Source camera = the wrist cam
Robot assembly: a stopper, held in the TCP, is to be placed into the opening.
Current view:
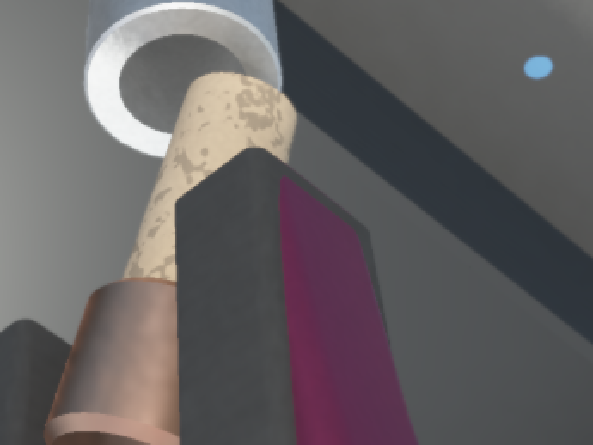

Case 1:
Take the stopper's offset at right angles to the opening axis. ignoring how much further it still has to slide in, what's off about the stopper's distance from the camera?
it's too far
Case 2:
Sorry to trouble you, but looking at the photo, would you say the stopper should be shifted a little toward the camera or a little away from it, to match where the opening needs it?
toward
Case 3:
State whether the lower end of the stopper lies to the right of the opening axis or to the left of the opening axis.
right
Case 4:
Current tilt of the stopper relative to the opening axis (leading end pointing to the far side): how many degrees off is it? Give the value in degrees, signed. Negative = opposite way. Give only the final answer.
-14
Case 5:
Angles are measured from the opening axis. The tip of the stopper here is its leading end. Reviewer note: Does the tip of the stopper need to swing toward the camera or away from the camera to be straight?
The tip needs to swing 14° away from the camera.
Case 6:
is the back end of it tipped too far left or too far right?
left
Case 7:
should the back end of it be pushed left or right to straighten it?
right
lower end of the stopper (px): x=241, y=108
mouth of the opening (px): x=182, y=85
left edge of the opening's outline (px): x=118, y=88
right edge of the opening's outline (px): x=246, y=83
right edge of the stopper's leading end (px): x=296, y=119
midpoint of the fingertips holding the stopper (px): x=155, y=301
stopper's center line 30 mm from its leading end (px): x=162, y=387
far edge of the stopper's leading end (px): x=246, y=141
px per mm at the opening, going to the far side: 7.7
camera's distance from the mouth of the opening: 14.6 cm
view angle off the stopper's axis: 56°
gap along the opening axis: 2 mm
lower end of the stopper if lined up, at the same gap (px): x=182, y=100
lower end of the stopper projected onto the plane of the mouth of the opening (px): x=239, y=93
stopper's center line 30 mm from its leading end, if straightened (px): x=260, y=346
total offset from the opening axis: 6 mm
